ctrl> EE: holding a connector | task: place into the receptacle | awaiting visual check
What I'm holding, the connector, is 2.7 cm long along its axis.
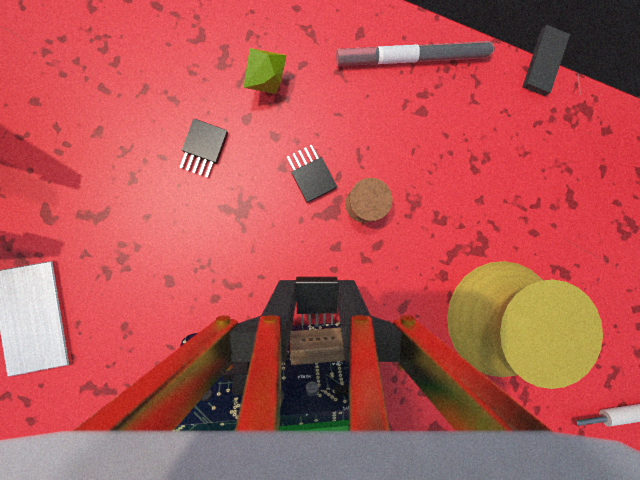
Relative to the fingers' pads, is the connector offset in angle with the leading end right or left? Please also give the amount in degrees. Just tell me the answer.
0°
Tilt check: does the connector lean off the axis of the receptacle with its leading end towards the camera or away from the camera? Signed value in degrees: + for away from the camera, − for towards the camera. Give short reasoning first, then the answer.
Leading end at (317, 324)
20 mm back along its center line: (316, 291)
If it were straight, that would be at (317, 293)
The difference has a component of 1.5 px away from the camera
At about 1.51 px/mm, that's 1.5 / 1.51 = 1.0 mm
Its tail end leans asin(1.0 / 20) = 3° that way, so its leading end points towards the camera
So: -3
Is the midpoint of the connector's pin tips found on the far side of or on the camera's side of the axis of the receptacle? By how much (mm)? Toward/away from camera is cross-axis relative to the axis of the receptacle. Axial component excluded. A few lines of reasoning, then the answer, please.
Leading end at (317, 324), receptacle at (318, 338)
Gap along the axis ≈ 2.7 mm
Pushed straight in, it lands at (317, 328)
Its miss has a component of 10.5 px away from the camera
Scale that way ≈ 1.62 px/mm
Offset = 10.5 / 1.62 = 6.5 mm
So: 6.5 mm to the far side
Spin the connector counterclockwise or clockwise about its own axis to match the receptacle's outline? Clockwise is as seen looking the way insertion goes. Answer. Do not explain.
counterclockwise
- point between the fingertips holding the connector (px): (316, 290)
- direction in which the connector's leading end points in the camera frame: [0.01, 0.85, 0.52]
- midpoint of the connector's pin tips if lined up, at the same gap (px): (318, 334)
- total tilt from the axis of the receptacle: 3°
